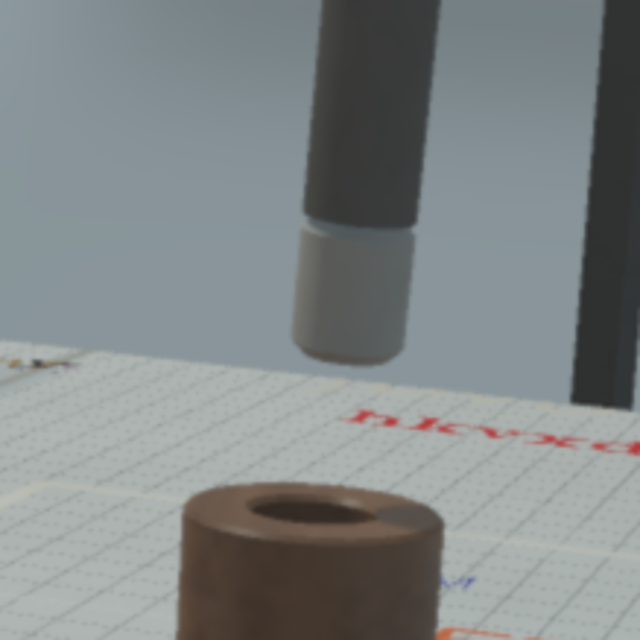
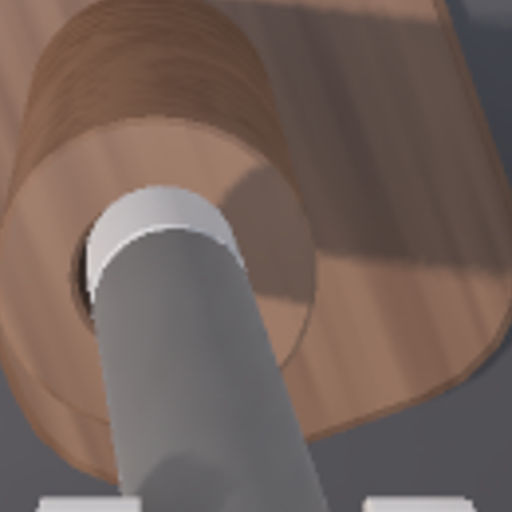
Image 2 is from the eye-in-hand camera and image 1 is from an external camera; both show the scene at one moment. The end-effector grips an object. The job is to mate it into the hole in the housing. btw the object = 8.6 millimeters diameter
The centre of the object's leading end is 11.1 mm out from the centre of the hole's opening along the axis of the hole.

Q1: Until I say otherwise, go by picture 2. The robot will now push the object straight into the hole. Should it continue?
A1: No. Tilt the object's rear end 3.2° left and 2.6° up in the image, pivoting on its leading end. Shift the object 3.9 mm down in the image. Then push it straight in.

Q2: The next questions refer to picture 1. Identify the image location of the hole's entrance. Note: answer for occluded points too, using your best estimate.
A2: (314, 509)

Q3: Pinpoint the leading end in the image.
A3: (346, 355)

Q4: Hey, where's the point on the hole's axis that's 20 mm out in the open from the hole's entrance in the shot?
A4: (330, 241)

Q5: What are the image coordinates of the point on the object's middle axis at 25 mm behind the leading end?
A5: (379, 17)

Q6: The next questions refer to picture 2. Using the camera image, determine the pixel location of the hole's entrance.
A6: (155, 278)

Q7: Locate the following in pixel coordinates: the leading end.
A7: (160, 255)

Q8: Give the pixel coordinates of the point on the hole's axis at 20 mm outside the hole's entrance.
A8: (158, 359)

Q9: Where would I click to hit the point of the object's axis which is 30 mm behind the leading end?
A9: (201, 419)

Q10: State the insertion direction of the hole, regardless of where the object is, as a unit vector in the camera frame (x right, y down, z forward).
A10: [0.00, -0.25, 0.97]

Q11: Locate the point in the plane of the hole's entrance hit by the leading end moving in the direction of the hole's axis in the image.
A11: (158, 215)

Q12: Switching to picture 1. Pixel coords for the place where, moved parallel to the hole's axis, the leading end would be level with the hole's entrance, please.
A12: (336, 500)

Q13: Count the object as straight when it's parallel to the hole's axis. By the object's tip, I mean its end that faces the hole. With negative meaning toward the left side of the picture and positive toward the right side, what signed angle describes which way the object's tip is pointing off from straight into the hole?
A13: -2.0°

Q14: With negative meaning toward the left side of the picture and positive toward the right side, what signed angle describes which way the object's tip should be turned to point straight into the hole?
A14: +2.0°
